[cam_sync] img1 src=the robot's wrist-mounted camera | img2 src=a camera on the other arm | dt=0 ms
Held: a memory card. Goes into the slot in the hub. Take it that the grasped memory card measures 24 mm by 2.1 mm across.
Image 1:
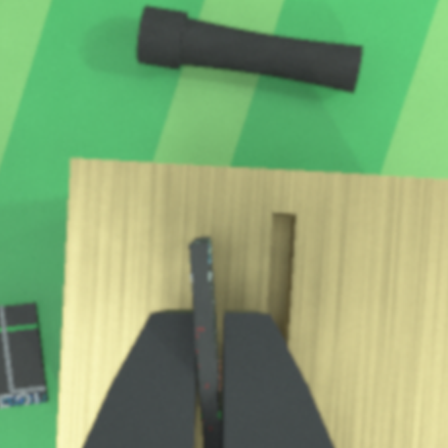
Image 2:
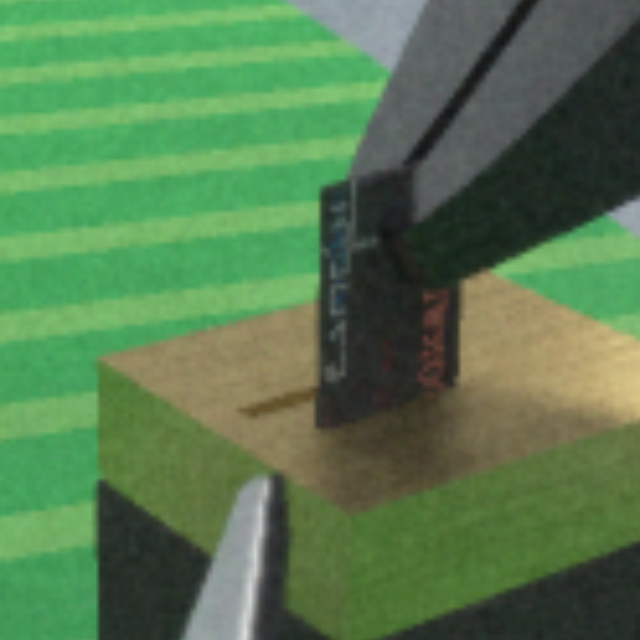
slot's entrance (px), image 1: (279, 301)
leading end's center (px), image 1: (209, 320)
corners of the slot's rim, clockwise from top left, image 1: (272, 212), (296, 213), (285, 390), (261, 389)
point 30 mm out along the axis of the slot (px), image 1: (292, 320)
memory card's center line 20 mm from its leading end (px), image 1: (207, 340)
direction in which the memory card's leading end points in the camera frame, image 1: [0.00, -0.08, 1.00]
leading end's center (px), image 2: (388, 406)
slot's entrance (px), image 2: (323, 390)
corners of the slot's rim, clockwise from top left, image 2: (236, 409), (391, 364), (406, 373), (251, 418)
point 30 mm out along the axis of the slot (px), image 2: (326, 175)
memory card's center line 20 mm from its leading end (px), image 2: (393, 260)
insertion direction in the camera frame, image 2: [-0.03, 0.93, 0.36]
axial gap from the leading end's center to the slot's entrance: 0.5 mm
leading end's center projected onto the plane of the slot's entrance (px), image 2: (388, 410)
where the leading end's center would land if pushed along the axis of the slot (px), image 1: (209, 320)

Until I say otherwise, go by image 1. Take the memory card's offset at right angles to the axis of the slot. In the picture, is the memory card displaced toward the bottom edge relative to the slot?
Yes

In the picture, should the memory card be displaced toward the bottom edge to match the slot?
No

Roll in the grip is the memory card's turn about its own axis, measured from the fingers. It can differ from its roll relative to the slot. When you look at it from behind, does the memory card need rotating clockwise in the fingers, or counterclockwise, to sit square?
clockwise

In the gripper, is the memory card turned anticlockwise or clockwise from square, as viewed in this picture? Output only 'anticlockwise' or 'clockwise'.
anticlockwise

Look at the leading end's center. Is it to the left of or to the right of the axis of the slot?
left

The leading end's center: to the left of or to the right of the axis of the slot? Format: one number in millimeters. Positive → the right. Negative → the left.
-9.9

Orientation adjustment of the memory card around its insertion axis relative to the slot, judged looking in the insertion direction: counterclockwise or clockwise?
clockwise

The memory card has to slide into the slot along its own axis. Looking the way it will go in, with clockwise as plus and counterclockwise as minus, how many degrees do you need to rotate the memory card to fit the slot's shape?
+7.2°
